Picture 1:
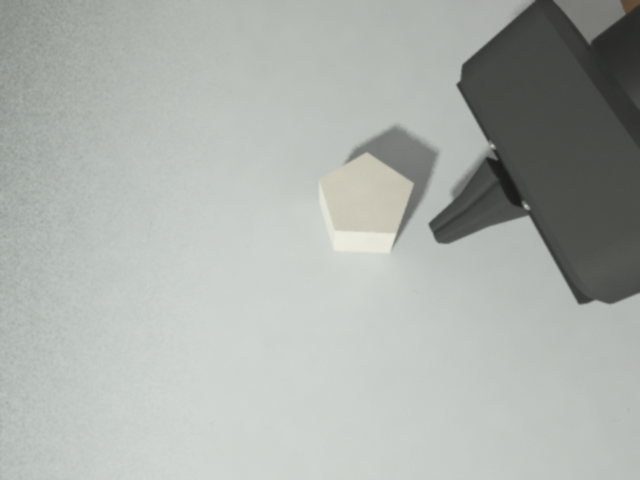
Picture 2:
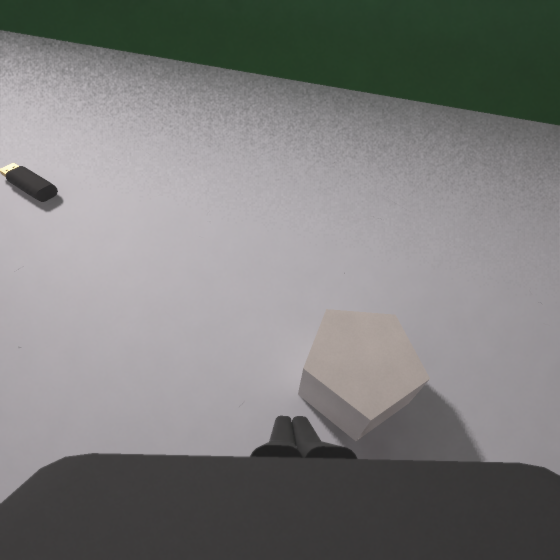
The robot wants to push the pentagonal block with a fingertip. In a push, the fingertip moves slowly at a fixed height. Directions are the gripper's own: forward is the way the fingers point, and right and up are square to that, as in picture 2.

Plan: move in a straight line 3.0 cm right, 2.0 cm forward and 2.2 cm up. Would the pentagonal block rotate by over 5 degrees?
No

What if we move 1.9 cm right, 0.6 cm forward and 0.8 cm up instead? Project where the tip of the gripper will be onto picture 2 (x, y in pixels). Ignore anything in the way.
[337, 408]

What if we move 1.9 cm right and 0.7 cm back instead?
[342, 441]

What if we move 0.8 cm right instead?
[312, 432]

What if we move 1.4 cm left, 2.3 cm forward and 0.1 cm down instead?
[258, 409]
